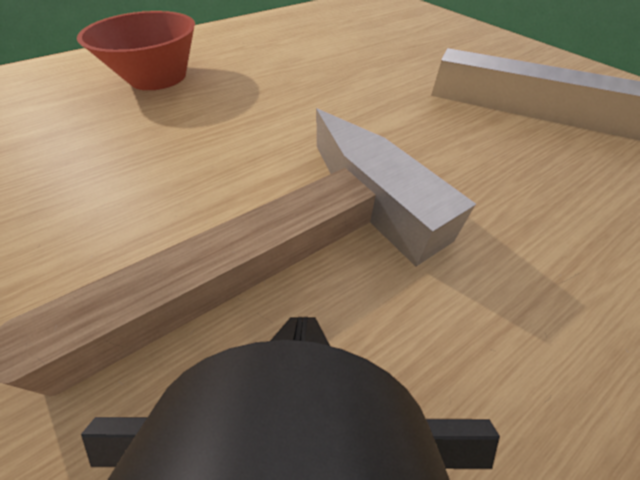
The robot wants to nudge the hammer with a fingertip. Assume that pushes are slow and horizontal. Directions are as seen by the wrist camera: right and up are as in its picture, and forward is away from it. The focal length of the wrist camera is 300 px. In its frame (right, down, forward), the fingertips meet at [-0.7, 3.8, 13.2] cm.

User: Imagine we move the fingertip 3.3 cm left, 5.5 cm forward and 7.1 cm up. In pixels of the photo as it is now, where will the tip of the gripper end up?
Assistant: [255, 186]

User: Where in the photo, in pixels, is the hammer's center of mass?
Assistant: [370, 190]

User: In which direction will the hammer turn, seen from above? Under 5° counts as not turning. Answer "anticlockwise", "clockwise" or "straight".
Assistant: clockwise
